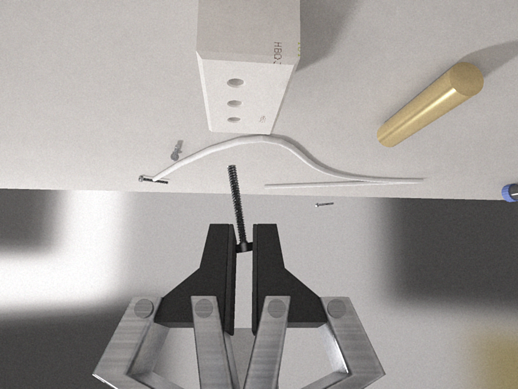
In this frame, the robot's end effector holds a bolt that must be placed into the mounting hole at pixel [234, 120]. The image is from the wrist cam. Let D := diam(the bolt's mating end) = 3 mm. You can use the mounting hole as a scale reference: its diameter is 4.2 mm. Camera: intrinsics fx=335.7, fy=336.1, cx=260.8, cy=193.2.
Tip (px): (231, 165)
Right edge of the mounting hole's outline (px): (240, 120)
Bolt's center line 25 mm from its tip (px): (243, 243)
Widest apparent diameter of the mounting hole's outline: 12 px
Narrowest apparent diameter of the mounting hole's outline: 5 px
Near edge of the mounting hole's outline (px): (234, 117)
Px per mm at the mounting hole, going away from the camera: 1.1
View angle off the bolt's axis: 77°
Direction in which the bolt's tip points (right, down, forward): [-0.16, -0.98, 0.13]
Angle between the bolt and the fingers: 21°
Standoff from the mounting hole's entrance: 18.0 mm
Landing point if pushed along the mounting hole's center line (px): (232, 112)

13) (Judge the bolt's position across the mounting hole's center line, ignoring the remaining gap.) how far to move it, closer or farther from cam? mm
farther, 6.5 mm

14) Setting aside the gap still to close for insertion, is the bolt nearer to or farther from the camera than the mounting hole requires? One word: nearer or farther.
nearer

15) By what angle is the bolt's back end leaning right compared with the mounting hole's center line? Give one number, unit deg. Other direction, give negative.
10

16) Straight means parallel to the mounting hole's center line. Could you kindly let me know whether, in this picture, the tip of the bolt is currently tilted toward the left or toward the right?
The tip is tilted toward the left.

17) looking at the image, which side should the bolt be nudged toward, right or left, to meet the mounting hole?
right

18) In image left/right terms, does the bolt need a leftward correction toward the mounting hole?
No
